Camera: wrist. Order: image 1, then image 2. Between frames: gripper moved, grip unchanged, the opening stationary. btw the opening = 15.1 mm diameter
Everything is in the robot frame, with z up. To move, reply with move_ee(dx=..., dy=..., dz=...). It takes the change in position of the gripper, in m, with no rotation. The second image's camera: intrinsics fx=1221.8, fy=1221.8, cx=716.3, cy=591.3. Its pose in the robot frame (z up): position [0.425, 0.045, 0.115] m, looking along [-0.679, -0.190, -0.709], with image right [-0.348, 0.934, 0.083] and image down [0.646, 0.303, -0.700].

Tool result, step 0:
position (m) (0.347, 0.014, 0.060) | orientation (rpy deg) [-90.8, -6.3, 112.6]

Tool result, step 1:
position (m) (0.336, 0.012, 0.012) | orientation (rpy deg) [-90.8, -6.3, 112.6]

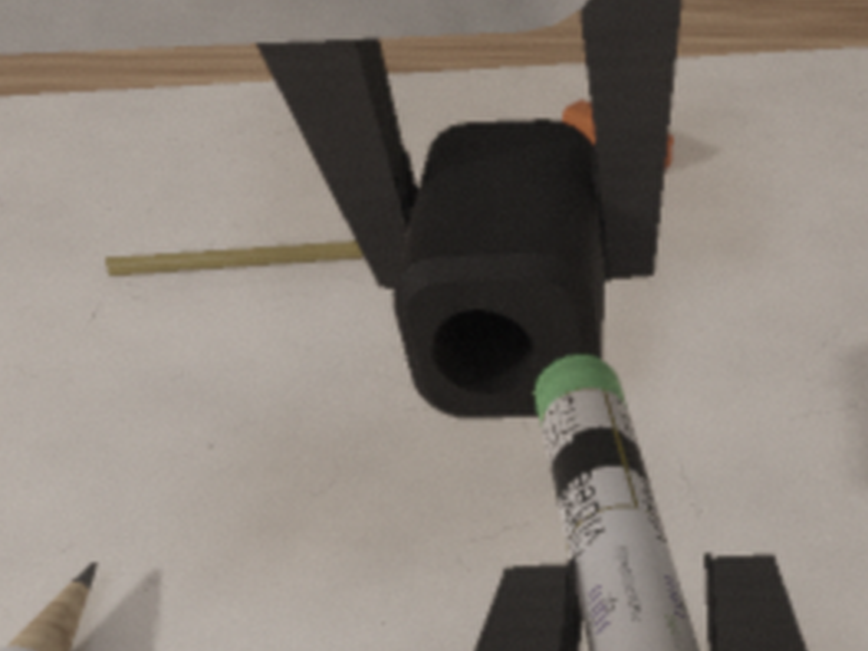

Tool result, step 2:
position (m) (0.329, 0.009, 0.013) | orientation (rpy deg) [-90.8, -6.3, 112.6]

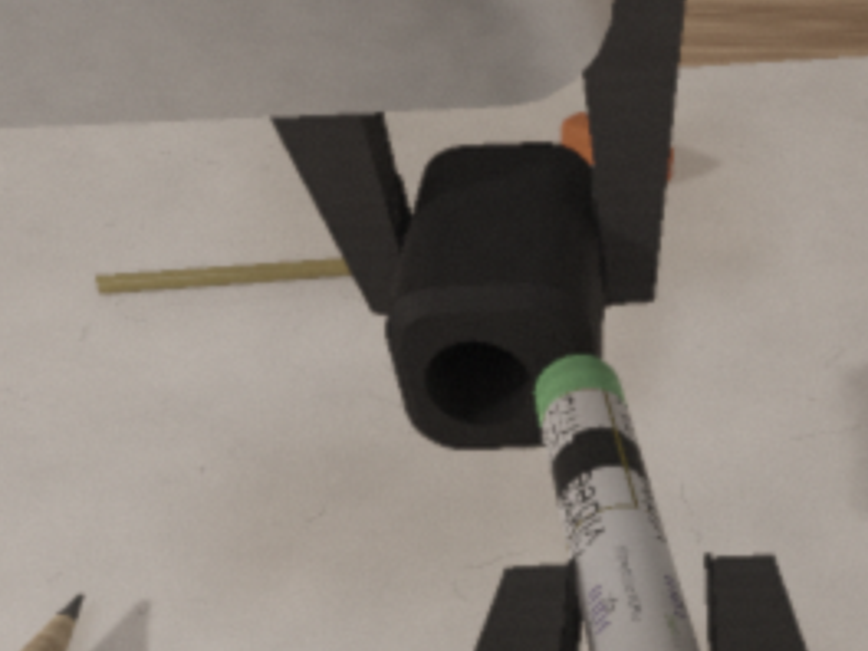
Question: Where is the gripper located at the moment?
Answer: (0.329, 0.009, 0.013)
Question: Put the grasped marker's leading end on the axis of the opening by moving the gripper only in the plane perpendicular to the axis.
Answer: move_ee(dx=0.005, dy=-0.013, dz=-0.003)
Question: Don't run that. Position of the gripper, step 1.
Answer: (0.336, 0.012, 0.012)
